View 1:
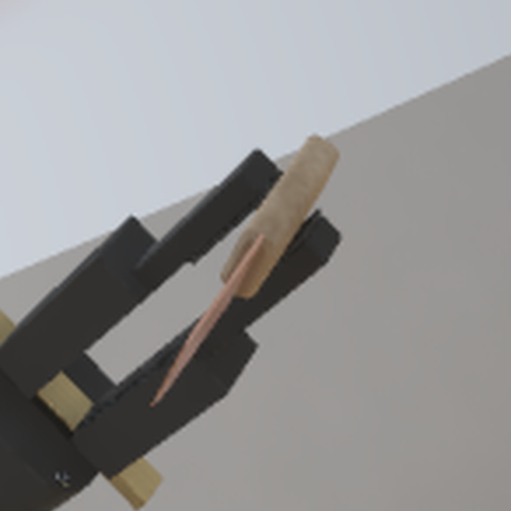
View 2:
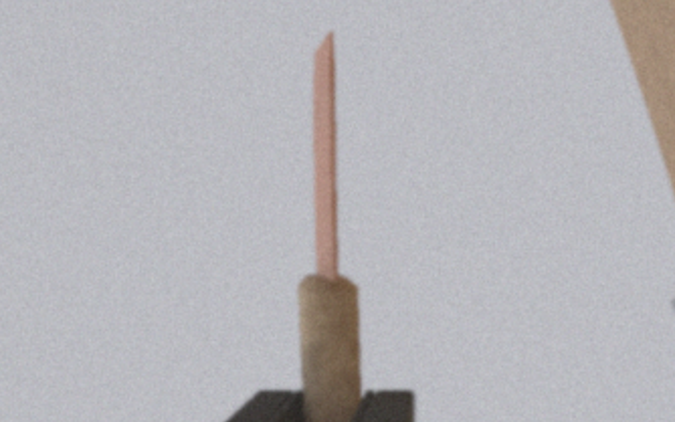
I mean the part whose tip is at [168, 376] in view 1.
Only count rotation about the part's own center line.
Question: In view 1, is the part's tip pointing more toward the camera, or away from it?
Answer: Toward
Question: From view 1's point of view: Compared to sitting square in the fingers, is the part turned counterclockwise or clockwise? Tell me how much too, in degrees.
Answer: Counterclockwise, 17 degrees
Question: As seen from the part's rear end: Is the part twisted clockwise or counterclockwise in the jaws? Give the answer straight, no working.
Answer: Clockwise
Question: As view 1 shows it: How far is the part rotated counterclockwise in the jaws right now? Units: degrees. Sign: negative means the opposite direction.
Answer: 17
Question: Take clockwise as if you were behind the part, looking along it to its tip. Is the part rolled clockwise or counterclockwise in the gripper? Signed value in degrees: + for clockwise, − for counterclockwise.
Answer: 17
